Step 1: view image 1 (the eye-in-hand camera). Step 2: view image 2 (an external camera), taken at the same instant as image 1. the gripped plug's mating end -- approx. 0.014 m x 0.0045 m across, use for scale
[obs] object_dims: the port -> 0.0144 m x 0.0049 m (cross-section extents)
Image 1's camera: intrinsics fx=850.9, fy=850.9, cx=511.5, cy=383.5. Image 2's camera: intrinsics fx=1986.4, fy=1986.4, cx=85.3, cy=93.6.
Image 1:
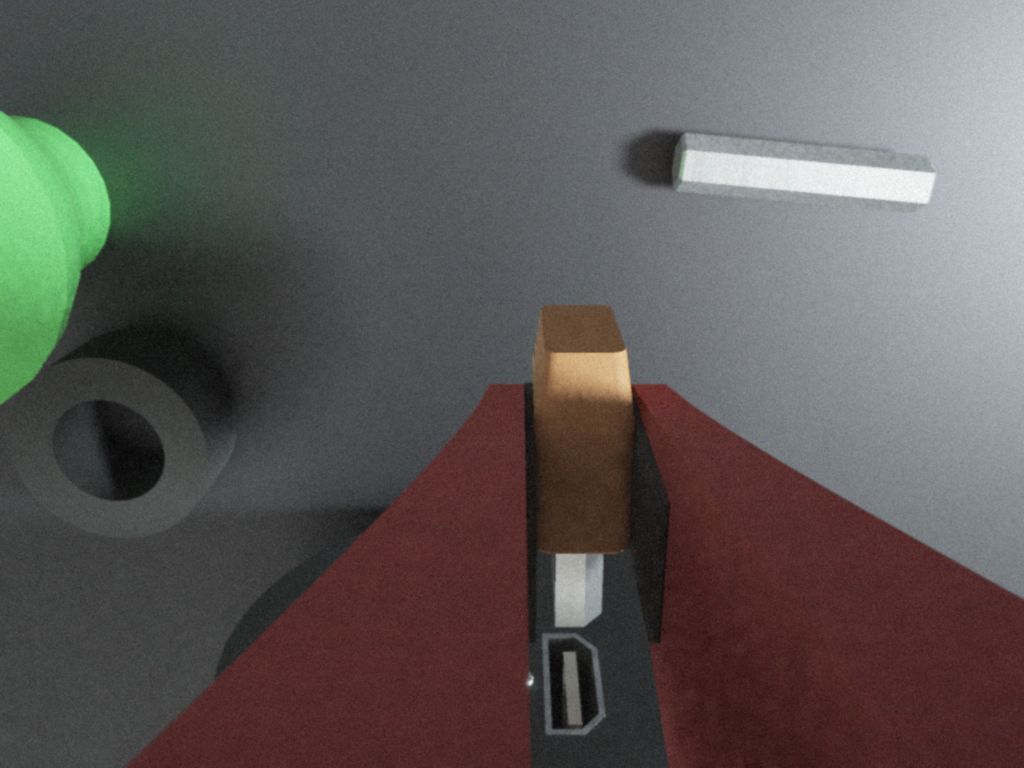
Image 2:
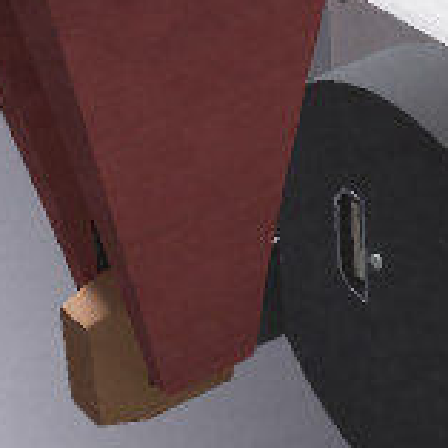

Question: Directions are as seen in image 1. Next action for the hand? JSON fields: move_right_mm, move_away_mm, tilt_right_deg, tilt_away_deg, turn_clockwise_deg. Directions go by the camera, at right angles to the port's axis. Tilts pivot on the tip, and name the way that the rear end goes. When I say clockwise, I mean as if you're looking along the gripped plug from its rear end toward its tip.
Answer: {"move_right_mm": 0.0, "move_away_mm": 0.0, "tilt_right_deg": 0, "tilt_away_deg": 0, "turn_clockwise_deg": 0}
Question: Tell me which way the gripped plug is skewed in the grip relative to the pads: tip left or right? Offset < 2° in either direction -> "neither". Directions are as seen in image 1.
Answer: neither
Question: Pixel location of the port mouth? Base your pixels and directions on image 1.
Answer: [572, 680]
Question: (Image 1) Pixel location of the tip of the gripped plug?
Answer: [574, 585]
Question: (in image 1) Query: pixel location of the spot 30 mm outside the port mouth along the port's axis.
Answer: [578, 422]
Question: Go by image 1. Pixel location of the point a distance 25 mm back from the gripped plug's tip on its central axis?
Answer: [579, 353]
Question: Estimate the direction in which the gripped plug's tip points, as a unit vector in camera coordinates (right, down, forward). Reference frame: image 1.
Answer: [0.01, 0.93, 0.36]
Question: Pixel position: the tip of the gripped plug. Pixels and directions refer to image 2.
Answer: [272, 278]
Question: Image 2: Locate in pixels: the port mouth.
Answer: [351, 242]
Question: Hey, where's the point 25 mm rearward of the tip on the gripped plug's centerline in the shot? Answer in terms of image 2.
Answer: [98, 359]
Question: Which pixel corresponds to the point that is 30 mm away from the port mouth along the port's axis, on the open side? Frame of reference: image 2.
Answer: [148, 335]
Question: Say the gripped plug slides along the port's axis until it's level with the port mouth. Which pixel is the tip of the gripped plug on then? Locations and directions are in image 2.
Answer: [351, 242]
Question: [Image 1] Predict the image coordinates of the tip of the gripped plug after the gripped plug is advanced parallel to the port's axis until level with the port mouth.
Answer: [572, 680]
